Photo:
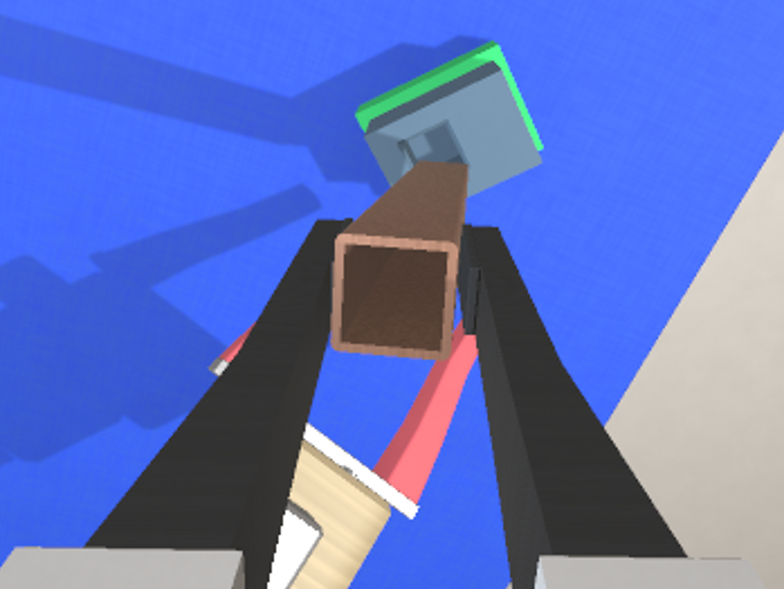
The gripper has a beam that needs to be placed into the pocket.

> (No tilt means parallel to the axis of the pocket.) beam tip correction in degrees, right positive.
-4.3
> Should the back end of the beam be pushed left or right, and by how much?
Right, 4.3°
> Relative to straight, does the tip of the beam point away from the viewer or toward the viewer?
away
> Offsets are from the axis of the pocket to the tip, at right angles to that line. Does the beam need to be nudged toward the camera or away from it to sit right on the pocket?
Toward it
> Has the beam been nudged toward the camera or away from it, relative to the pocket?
Away from it
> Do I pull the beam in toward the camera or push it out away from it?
Pull it in toward the camera, 5 mm.
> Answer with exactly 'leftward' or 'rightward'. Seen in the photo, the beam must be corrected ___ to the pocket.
leftward
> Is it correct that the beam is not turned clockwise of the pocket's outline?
No
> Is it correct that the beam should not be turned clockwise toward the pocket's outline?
Yes
